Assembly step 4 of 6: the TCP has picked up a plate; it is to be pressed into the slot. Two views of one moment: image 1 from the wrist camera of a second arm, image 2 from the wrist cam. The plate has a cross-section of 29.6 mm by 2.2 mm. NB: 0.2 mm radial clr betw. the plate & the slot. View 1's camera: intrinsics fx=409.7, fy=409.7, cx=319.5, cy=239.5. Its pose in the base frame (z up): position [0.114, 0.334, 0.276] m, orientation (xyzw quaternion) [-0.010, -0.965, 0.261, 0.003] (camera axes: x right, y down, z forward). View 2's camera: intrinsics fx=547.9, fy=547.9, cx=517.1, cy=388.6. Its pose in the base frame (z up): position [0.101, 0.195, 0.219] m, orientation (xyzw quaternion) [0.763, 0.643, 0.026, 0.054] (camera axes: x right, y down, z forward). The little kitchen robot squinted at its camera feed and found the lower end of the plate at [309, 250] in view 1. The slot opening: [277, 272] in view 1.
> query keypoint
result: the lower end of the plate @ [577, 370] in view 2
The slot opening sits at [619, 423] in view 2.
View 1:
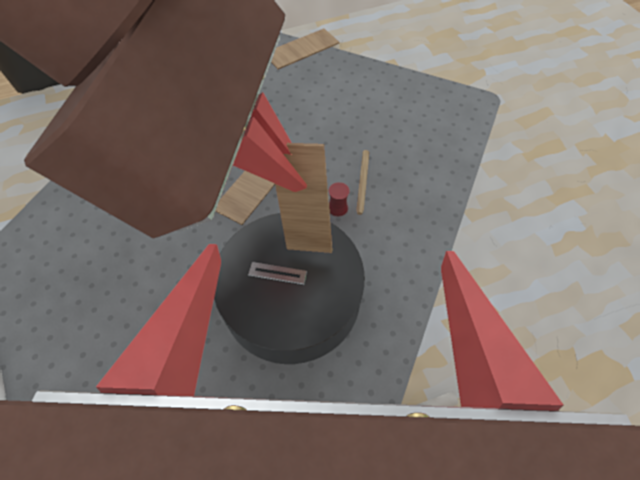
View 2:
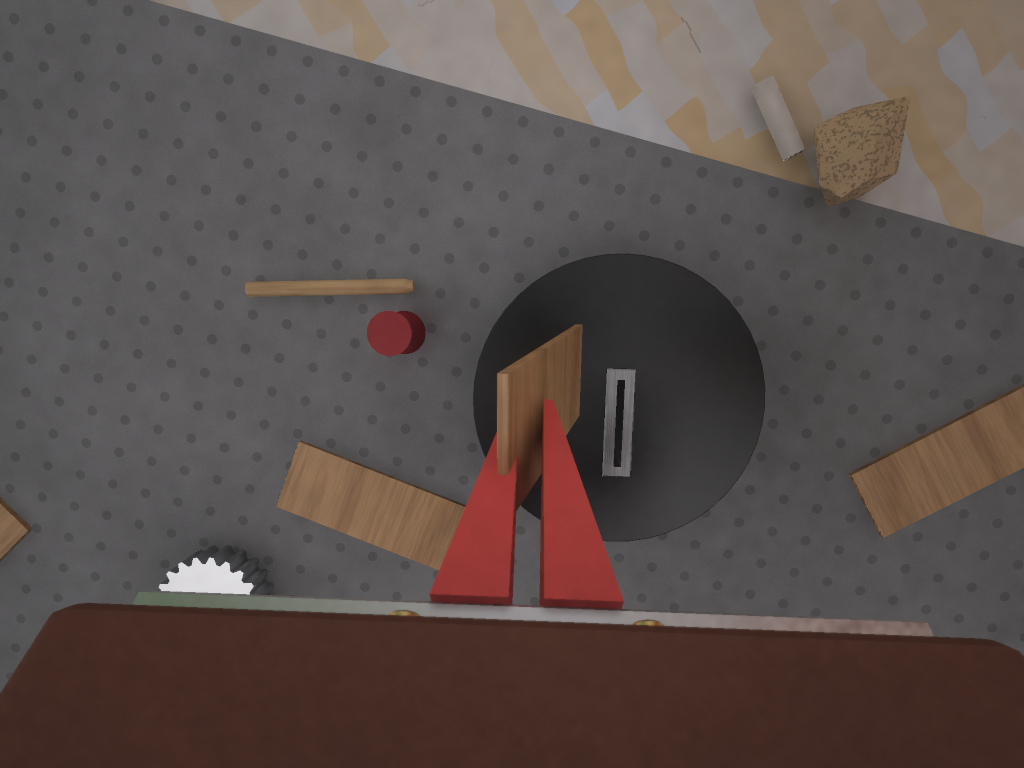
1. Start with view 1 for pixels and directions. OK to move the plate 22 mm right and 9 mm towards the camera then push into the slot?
No. That move goes the wrong way. Tilt the plate's tail end 2° right and 16° towards the camera, pivoting on its tip. Move the plate 22 mm left and 9 mm towards the camera. Then guide it straight in.
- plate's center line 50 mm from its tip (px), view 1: [301, 187]
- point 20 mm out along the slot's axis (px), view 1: [274, 258]
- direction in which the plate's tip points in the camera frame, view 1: [0.07, 0.72, 0.69]
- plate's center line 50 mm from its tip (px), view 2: [539, 411]
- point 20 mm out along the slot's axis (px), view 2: [629, 435]
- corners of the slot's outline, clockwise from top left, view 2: [617, 379], [625, 379], [620, 466], [613, 466]
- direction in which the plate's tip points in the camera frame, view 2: [0.28, -0.23, 0.93]
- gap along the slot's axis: 9 mm
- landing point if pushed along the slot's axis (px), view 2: [575, 368]
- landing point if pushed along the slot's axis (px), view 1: [309, 256]

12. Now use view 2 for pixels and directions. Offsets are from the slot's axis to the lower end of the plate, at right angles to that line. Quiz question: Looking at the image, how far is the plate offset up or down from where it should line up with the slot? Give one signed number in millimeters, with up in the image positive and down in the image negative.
+19 mm

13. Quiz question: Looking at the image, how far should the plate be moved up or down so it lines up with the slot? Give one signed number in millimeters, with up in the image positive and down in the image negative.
-19 mm
